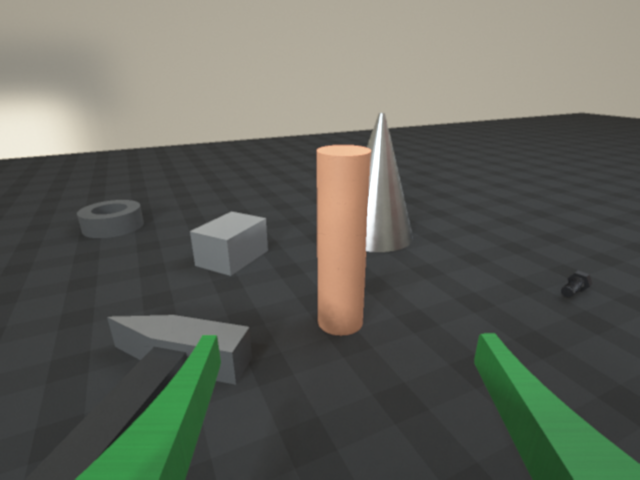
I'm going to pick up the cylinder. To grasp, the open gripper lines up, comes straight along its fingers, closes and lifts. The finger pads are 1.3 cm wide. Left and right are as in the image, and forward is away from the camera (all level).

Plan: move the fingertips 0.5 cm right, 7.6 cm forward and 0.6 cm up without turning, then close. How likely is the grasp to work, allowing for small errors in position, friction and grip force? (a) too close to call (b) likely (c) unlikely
c
